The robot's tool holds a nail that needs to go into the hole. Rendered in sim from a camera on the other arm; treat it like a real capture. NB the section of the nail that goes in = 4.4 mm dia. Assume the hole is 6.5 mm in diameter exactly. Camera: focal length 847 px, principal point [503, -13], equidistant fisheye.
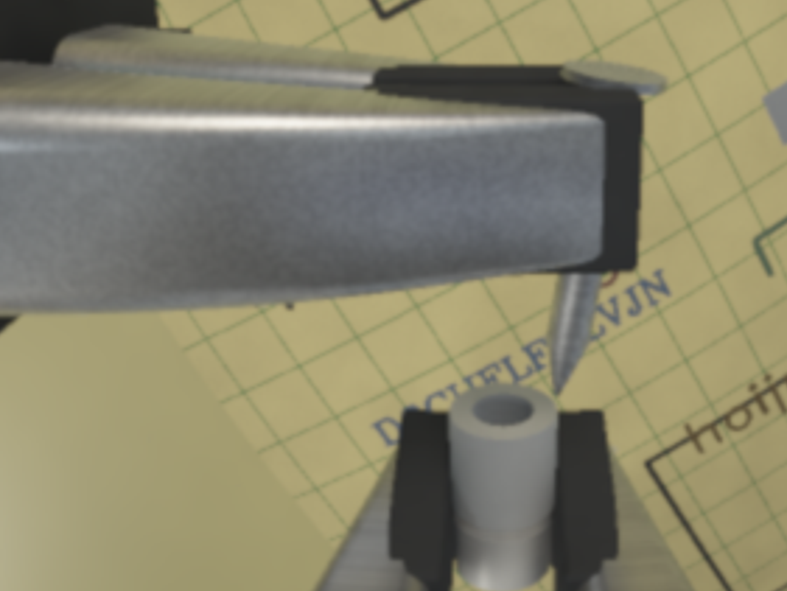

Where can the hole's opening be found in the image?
[503, 409]

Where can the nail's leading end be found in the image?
[556, 394]

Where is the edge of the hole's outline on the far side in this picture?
[504, 393]

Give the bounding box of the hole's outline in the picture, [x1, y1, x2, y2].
[472, 394, 534, 426]

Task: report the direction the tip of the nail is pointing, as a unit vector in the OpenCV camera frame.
[-0.14, 0.99, 0.09]

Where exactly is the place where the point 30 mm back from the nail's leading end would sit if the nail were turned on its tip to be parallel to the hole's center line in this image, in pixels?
[562, 110]

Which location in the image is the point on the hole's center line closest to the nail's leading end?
[503, 385]

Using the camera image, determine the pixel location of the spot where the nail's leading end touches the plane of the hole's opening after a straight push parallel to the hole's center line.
[556, 418]

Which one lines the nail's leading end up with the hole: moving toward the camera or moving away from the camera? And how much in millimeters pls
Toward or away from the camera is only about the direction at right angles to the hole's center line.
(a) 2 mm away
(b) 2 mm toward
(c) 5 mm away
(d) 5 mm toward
a

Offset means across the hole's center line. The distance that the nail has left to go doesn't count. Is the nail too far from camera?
No

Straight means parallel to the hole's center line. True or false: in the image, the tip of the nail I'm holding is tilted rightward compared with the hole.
False

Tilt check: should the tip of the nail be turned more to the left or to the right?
right
